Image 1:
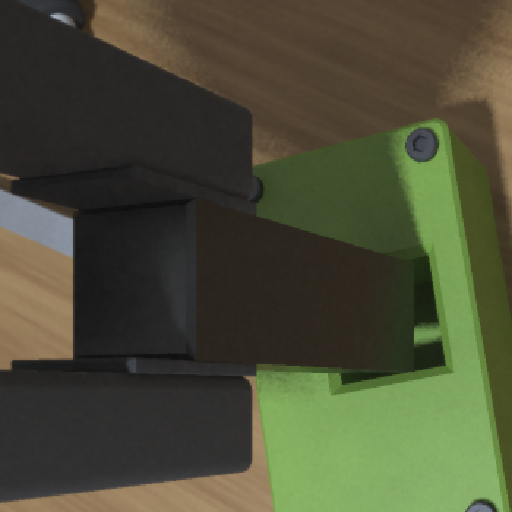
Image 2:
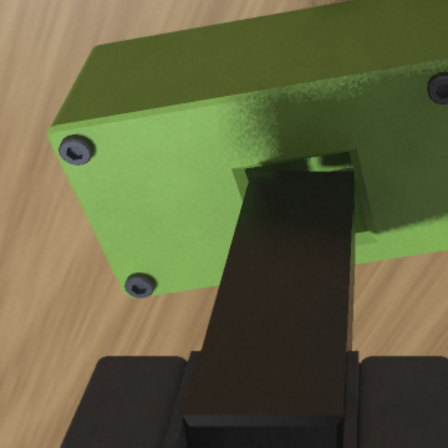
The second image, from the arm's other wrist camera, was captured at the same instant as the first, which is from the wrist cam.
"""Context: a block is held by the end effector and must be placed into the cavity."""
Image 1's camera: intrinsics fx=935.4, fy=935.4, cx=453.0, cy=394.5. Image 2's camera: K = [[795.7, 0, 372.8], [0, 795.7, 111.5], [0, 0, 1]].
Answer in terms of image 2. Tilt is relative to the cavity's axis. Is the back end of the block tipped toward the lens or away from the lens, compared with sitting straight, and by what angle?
Toward the lens, 8°
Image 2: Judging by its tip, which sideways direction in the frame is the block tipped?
Right
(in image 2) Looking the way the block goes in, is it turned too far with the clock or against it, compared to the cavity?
With it
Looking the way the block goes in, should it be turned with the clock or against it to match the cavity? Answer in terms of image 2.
Against it
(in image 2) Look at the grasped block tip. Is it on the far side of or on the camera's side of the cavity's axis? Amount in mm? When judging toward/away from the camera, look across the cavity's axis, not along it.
Camera's side, 1.5 mm
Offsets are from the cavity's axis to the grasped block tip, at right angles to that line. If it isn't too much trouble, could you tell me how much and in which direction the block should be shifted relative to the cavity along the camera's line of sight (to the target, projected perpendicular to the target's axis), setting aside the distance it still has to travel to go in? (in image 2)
1.5 mm away from the camera
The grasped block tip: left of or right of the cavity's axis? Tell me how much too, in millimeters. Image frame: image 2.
Left, 0.5 mm
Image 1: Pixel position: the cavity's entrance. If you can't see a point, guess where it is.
(381, 319)
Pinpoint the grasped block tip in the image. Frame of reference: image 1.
(368, 319)
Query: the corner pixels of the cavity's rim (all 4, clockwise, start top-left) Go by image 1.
(322, 276), (425, 253), (443, 364), (338, 384)
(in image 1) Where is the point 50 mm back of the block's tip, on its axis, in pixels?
(210, 295)
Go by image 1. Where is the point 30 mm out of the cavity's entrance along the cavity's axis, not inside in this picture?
(322, 299)
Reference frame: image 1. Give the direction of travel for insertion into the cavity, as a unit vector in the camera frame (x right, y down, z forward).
[0.27, 0.04, 0.96]
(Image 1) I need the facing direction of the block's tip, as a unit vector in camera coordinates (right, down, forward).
[0.40, 0.00, 0.92]
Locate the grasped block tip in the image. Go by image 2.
(305, 212)
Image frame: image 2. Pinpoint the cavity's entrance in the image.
(307, 206)
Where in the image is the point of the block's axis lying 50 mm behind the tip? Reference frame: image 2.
(280, 384)
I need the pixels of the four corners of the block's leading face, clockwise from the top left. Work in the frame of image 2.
(256, 172), (349, 172), (351, 250), (262, 250)
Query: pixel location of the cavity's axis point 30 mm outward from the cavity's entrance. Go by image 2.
(302, 310)
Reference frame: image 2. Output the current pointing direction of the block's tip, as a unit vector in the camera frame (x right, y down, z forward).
[0.00, -0.43, 0.90]
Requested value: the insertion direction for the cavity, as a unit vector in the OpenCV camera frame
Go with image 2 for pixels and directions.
[-0.04, -0.54, 0.84]
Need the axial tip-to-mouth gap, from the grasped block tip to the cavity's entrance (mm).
3.6 mm
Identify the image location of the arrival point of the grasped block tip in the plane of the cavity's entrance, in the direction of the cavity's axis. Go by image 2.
(305, 201)
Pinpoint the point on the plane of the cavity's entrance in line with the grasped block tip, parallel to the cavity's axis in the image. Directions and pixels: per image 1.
(374, 321)
